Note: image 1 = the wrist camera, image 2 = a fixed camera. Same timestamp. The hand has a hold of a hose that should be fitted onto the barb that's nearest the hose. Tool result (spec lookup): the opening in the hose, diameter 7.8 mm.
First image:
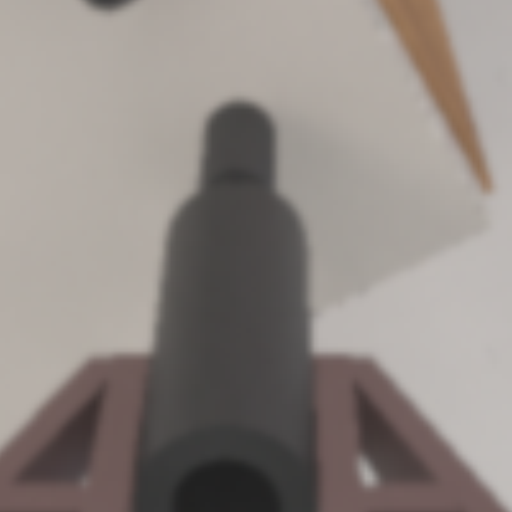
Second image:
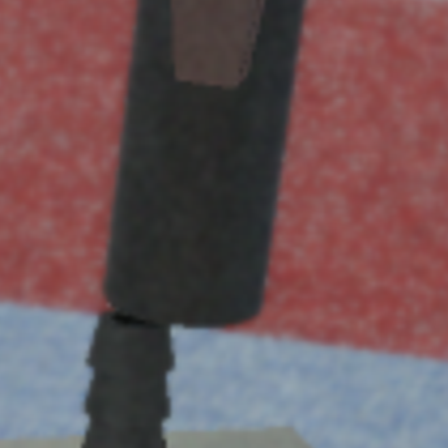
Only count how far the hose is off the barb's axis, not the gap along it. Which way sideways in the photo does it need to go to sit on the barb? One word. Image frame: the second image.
left

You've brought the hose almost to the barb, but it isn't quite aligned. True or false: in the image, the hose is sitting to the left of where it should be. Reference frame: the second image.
False

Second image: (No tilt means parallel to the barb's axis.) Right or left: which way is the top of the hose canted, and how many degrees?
Right, 3 degrees

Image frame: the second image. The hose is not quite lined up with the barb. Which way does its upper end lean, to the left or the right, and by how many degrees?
To the right, 3°

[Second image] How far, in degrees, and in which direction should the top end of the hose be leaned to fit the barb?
3° to the left
